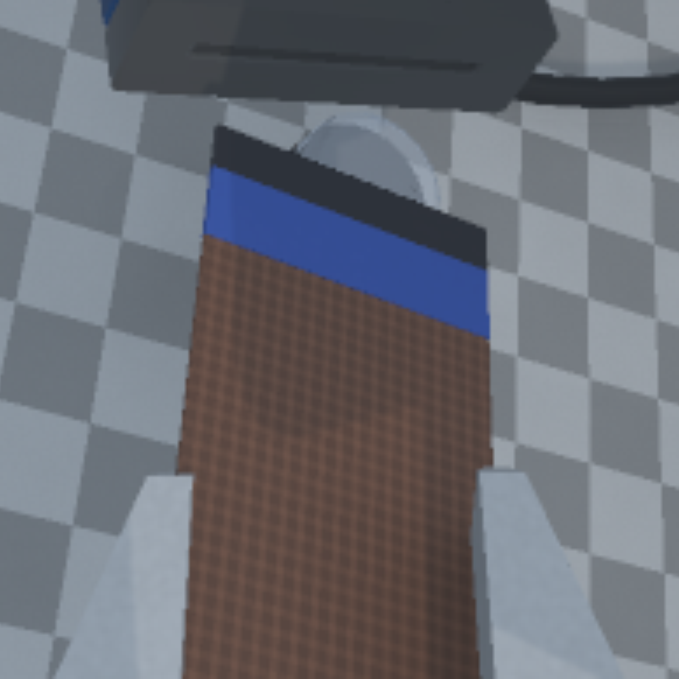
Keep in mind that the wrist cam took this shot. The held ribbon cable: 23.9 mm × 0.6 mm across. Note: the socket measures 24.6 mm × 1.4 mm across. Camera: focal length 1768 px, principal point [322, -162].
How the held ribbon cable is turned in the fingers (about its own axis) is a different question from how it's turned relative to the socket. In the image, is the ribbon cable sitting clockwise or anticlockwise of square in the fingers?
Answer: clockwise
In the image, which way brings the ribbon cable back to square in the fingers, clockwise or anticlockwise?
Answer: anticlockwise
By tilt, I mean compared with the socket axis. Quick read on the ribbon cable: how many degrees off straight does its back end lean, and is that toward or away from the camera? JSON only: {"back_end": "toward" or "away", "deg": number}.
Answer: {"back_end": "toward", "deg": 10}
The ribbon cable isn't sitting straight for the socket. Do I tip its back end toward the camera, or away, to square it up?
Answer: Away
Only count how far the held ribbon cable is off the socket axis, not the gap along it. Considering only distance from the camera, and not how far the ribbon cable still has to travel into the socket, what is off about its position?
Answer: It is too far from the camera
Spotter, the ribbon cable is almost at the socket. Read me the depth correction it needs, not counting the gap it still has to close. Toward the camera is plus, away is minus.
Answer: +2 mm
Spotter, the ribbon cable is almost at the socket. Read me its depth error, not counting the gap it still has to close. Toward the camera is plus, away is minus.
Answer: -2 mm
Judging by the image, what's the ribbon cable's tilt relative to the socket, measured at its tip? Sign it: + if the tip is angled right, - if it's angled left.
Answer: 11°
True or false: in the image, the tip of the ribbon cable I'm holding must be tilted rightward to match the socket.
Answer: False
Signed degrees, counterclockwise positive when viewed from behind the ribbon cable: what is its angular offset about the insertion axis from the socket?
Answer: -9
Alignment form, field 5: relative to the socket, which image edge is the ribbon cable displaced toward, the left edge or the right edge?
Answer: Left edge
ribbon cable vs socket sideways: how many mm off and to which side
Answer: 1 mm, left
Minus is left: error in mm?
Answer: -1 mm
